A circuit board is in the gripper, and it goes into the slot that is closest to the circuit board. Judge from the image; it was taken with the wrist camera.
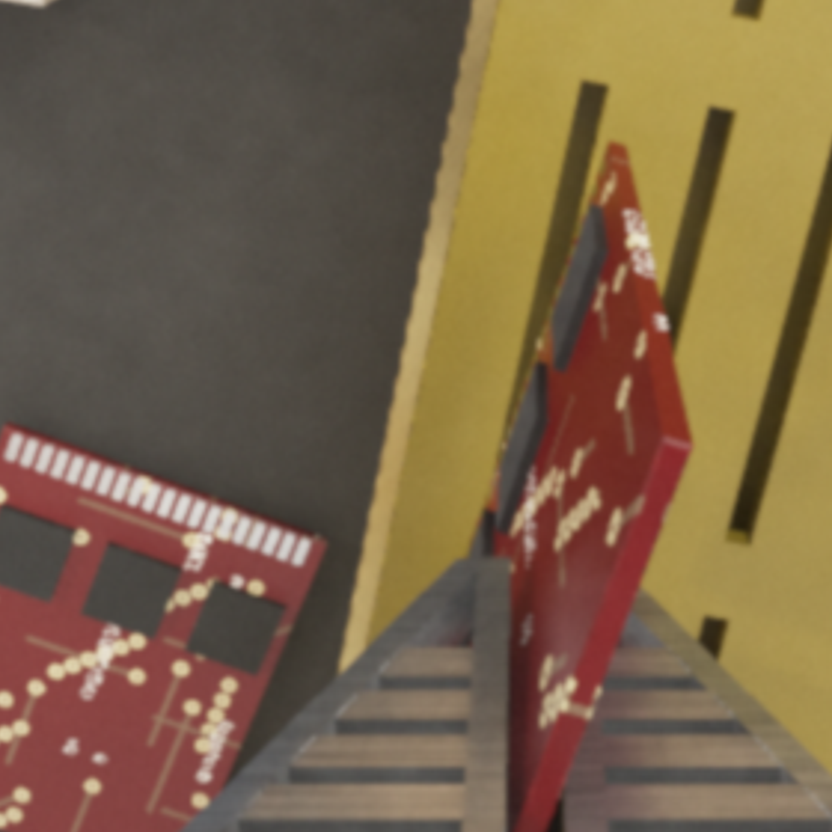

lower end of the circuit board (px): [540, 364]
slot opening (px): [546, 299]
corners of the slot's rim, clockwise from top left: [581, 79], [609, 85], [514, 503], [487, 498]
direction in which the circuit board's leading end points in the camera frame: [0.00, -0.26, 0.96]
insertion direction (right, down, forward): [-0.01, -0.26, 0.96]
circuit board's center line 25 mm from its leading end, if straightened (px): [546, 501]
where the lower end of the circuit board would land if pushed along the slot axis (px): [538, 310]
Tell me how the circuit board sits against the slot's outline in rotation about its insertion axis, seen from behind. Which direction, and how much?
Clockwise, 6 degrees
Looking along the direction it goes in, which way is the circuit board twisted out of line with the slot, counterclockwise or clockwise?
It's twisted 6° clockwise out of line.
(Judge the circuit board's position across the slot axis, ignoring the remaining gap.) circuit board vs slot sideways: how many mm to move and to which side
0.9 mm, right
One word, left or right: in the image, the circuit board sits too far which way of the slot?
left
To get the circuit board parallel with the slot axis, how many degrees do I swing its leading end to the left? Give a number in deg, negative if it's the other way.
1
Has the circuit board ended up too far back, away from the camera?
Yes
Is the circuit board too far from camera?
Yes
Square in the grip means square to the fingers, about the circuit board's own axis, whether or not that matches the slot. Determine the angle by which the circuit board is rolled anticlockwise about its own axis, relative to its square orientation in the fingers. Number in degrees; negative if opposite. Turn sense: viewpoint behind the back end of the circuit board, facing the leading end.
-18
